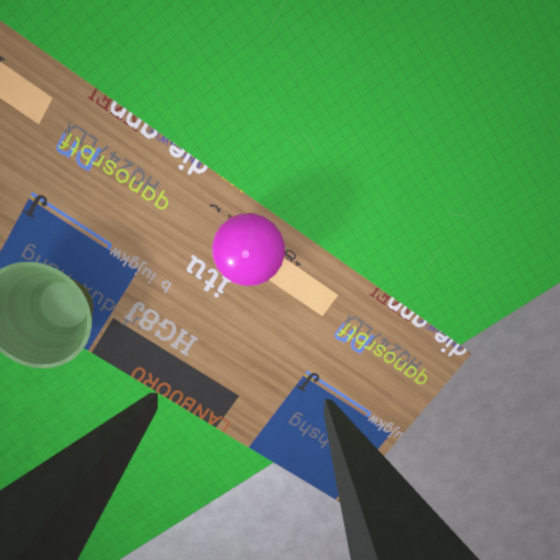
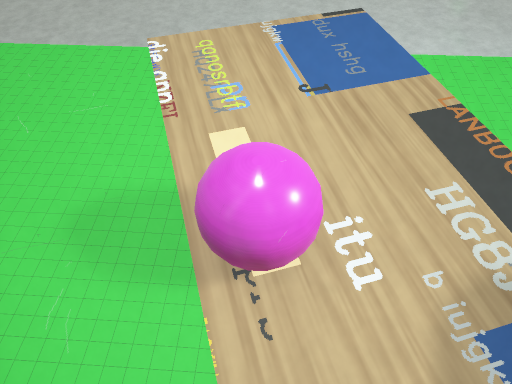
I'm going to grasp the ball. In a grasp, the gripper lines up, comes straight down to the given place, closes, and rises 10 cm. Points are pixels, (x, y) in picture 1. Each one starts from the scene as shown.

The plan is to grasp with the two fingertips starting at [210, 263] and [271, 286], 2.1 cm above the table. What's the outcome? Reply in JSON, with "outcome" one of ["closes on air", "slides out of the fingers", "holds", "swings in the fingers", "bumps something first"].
{"outcome": "slides out of the fingers"}

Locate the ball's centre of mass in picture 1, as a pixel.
[248, 249]

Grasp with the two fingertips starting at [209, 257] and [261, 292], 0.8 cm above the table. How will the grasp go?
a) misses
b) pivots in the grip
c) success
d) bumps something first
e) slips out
e
